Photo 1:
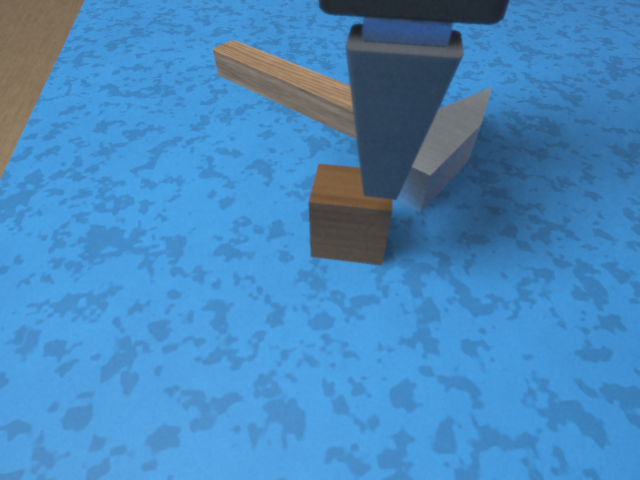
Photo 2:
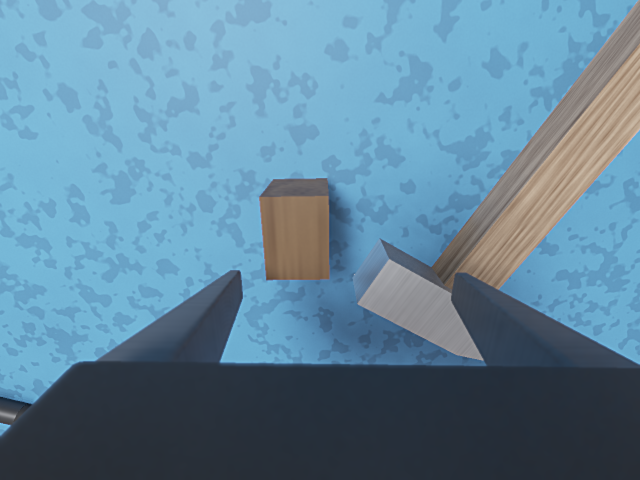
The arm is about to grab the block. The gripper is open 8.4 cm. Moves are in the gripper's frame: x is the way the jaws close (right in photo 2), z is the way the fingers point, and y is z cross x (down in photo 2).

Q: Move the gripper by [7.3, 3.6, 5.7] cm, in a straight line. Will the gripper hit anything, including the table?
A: Yes

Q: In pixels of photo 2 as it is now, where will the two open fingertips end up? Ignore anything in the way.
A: [390, 292] and [530, 293]

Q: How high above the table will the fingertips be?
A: -0.1 cm

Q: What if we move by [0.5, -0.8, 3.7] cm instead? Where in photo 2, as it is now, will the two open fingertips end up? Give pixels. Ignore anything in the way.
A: [267, 234] and [437, 235]

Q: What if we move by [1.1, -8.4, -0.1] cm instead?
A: [255, 43] and [533, 44]
